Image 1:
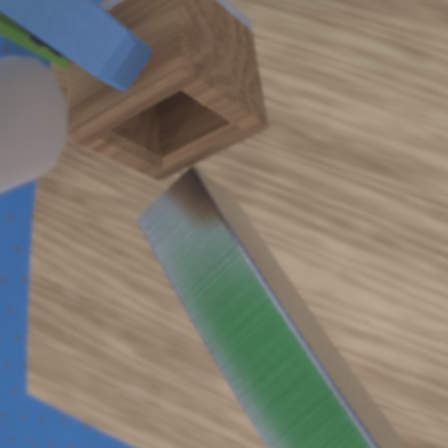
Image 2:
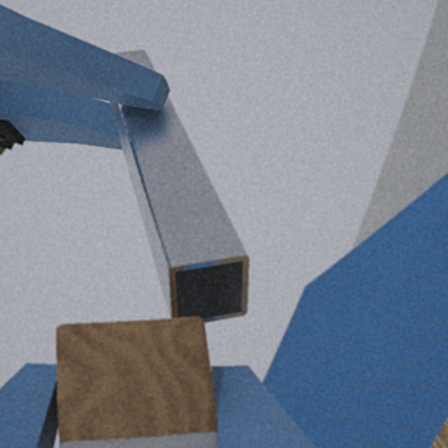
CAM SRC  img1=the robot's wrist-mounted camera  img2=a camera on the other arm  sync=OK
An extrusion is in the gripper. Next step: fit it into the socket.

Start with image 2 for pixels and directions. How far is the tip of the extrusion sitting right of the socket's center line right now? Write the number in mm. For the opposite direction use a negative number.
+16
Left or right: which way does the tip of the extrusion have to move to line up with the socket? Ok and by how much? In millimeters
left, 16 mm
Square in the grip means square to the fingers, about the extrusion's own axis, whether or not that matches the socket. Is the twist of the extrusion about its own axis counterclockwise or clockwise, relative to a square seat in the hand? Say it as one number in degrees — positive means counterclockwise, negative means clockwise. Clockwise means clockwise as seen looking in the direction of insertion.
+18
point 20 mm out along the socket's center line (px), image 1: (185, 238)
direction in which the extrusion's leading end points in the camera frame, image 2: [0.19, 0.50, -0.85]
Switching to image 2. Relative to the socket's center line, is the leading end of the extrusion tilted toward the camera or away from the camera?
toward
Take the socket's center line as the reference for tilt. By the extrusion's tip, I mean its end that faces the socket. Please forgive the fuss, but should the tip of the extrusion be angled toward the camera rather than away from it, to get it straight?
No
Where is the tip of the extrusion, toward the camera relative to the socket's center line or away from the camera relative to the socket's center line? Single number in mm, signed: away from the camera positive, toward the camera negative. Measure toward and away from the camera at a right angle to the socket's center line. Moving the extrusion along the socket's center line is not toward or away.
-7
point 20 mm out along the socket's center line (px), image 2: (122, 257)
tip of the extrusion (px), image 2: (209, 292)
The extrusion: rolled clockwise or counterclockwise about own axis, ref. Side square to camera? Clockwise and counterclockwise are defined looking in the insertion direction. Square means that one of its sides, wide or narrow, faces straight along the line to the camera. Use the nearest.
counterclockwise
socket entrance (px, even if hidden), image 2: (129, 347)
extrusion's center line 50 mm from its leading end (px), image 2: (161, 166)
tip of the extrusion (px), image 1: (186, 207)
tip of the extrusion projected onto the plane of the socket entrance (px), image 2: (214, 323)
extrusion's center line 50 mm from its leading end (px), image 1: (318, 417)
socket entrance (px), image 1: (171, 132)
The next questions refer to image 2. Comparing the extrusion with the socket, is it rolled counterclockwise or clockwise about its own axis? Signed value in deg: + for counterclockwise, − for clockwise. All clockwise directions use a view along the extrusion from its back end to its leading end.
-3
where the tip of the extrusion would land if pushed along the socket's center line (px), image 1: (182, 178)
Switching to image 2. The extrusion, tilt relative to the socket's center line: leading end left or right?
right
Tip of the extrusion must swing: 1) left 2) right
1
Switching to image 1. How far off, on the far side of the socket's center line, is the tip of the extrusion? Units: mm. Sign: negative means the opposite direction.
+18
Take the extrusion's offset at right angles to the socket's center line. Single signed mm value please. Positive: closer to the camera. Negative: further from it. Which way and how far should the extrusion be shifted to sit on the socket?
18
